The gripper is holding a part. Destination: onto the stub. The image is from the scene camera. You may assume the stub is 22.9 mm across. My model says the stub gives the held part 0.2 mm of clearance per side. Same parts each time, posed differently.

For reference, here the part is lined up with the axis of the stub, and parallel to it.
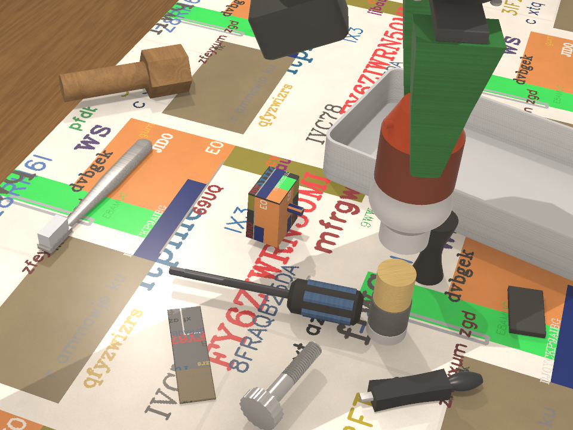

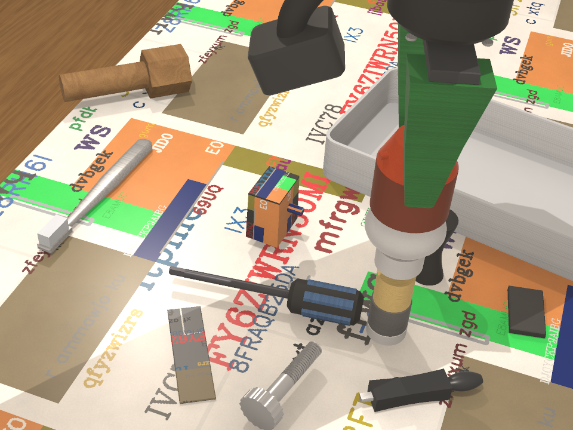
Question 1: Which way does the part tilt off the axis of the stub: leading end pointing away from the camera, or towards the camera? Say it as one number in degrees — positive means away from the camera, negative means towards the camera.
0.0
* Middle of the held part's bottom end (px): [398, 262]
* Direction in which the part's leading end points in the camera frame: [-0.05, 0.75, 0.66]

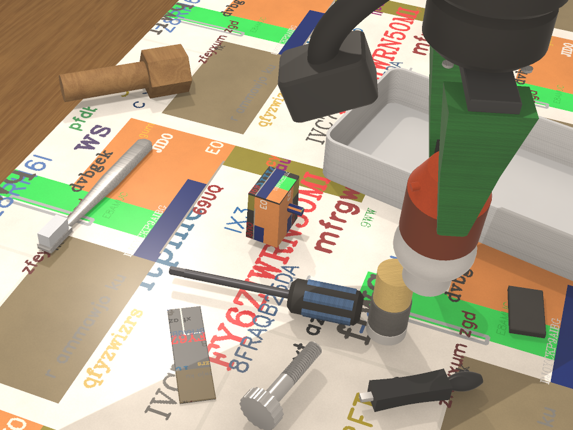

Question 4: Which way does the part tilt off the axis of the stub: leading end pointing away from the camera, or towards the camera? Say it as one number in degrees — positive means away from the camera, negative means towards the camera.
7.9
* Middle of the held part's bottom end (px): [426, 276]
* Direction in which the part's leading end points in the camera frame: [-0.04, 0.65, 0.76]

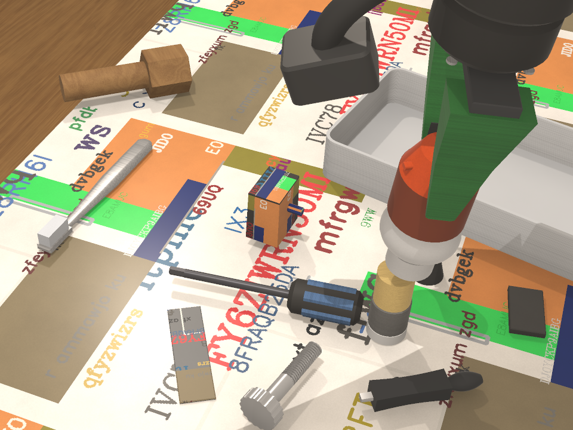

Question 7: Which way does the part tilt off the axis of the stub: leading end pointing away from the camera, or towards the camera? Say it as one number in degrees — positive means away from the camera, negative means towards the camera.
5.0
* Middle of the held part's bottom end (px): [409, 262]
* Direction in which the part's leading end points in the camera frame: [-0.12, 0.67, 0.74]

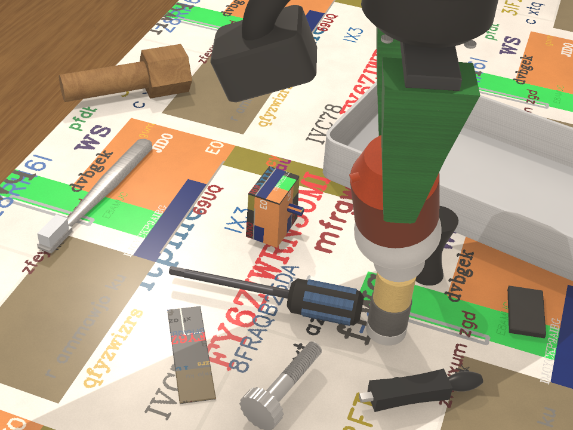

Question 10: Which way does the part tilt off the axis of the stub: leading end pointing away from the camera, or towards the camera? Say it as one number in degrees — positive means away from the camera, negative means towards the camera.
13.3
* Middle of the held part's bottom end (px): [399, 260]
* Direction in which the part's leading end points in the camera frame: [0.13, 0.60, 0.79]

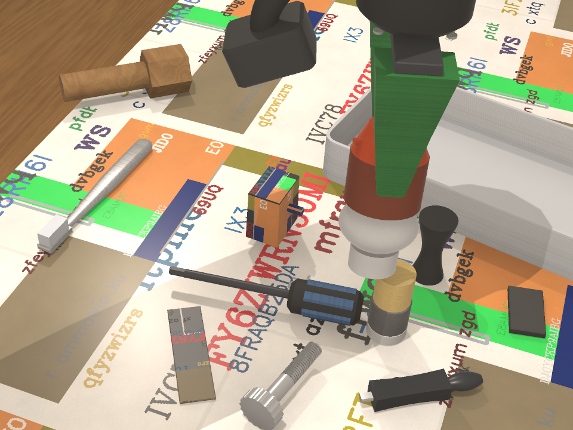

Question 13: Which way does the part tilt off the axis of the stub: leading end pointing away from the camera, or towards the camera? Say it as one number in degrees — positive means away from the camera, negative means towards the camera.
-12.1
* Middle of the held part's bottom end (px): [371, 266]
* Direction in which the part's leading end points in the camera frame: [-0.09, 0.87, 0.49]

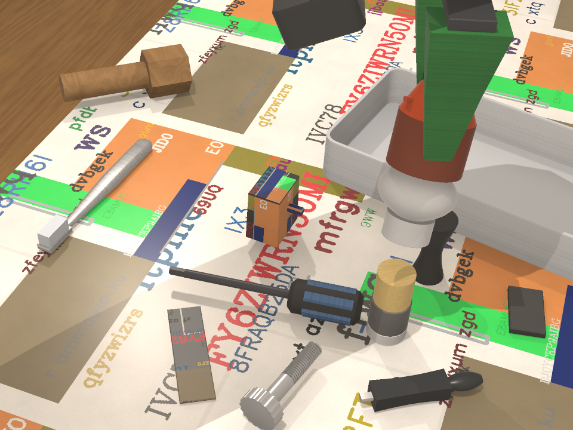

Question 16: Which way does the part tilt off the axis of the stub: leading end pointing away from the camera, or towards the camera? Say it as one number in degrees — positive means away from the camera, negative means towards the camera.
-20.0
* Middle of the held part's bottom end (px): [405, 237]
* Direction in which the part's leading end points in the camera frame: [-0.19, 0.90, 0.38]

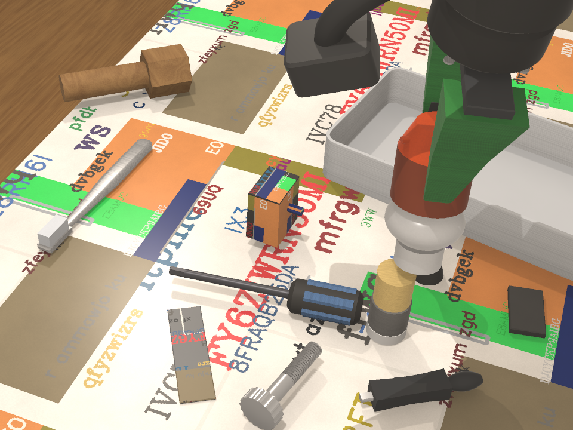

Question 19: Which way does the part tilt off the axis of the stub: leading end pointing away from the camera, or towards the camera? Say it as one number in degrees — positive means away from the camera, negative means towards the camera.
-9.4
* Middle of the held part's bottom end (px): [417, 261]
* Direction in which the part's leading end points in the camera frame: [-0.07, 0.84, 0.53]
